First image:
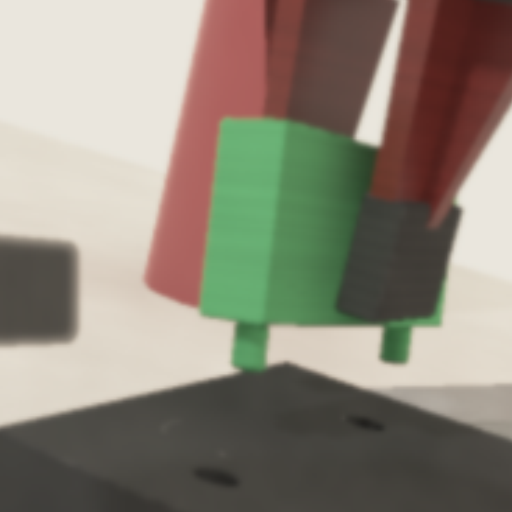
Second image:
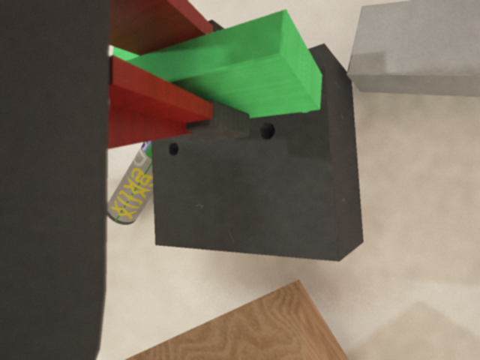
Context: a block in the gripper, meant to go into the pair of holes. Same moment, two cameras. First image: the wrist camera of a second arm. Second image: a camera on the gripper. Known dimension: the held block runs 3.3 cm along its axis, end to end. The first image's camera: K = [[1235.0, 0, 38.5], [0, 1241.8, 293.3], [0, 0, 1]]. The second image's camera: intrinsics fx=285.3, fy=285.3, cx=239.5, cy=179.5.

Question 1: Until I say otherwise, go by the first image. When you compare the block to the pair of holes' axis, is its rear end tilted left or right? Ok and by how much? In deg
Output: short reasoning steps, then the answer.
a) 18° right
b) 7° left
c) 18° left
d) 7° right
Leading end at [327, 366]
30 mm back along its center line: [351, 167]
If it were straight, that would be at [377, 171]
The difference has a component of 26.4 px left
At about 6.95 px/mm, that's 26.4 / 6.95 = 3.8 mm
Its rear end leans asin(3.8 / 30) = 7° that way, so its leading end points right
Final answer: b

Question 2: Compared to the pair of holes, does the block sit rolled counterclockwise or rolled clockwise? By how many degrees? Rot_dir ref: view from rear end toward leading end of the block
clockwise, 4°

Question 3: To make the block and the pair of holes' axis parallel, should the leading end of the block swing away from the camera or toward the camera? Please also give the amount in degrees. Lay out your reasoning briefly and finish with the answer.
If it were straight, the block would be seen about 78° from end-on
It's seen about 85° from end-on
Its rear end leans 85 - 78 = 7° away from the camera, so its leading end points toward the camera
Final answer: away, 7°

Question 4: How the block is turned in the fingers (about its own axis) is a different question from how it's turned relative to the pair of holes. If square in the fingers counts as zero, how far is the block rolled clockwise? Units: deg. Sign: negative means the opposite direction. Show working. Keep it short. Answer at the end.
Across its leading end, its midline runs from [313, 364] to [341, 369]
Square in the fingers, that would run from [313, 364] to [341, 369]
So it's rolled about 0°
Final answer: 0

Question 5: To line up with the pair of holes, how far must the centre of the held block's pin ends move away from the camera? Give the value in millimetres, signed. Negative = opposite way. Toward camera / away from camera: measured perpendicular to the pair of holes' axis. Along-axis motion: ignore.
-18.2

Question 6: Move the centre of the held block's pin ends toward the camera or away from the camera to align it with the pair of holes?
toward

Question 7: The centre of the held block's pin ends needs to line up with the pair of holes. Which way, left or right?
left

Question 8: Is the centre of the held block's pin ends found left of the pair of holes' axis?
no
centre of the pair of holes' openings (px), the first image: [298, 446]
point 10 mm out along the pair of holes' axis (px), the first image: [316, 377]
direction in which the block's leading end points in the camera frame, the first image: [-0.11, 0.99, 0.06]
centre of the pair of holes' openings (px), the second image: [214, 141]
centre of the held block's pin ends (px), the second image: [238, 114]
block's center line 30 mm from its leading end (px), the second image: [177, 70]
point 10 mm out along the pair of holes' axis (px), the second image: [197, 137]
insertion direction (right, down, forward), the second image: [0.57, 0.01, 0.82]
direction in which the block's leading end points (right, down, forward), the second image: [0.51, 0.18, 0.84]
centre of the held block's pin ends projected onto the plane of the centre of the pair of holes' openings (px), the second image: [250, 118]
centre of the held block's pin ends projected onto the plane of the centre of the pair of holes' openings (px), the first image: [314, 416]

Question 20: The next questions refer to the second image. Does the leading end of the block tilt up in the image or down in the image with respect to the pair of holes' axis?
down

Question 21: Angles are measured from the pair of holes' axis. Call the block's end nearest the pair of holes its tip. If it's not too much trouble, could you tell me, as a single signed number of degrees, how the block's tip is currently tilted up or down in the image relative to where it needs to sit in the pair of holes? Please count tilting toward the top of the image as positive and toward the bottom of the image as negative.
-10°

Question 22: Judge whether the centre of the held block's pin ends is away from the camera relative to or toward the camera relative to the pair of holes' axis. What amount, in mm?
toward, 14.2 mm

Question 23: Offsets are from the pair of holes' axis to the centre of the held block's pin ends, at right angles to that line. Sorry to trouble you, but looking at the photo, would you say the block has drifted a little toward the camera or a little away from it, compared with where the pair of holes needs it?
toward
